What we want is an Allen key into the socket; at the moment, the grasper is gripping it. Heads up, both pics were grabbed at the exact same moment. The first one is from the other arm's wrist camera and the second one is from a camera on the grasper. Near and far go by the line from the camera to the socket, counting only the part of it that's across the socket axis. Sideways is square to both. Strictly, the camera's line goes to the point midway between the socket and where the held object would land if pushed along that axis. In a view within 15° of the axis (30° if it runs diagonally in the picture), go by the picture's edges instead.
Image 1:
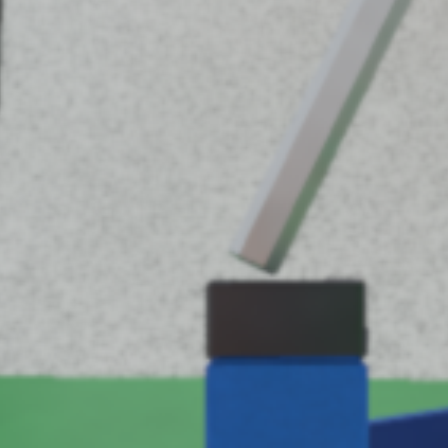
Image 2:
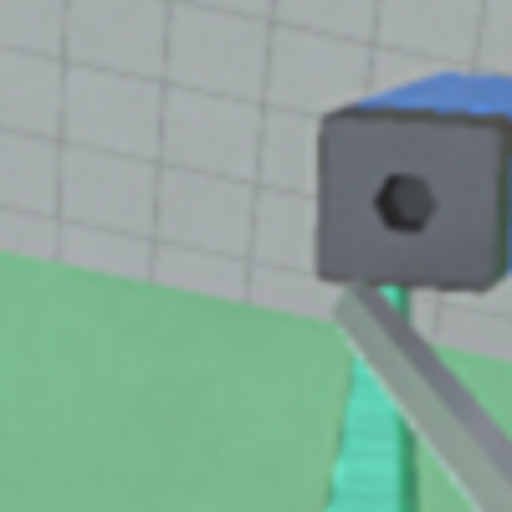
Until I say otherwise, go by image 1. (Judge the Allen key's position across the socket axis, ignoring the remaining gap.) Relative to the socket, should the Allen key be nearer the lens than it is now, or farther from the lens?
Farther
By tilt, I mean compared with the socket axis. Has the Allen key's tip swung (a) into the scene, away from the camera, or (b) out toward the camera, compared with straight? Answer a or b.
a
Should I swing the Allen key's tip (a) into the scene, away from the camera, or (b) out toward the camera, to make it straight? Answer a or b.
b
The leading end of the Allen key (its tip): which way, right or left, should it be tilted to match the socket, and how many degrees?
Right, 26°
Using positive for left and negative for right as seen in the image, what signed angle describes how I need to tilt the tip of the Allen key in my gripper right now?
-26°
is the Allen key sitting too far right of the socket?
no
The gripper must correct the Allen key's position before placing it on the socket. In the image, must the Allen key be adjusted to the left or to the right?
To the right
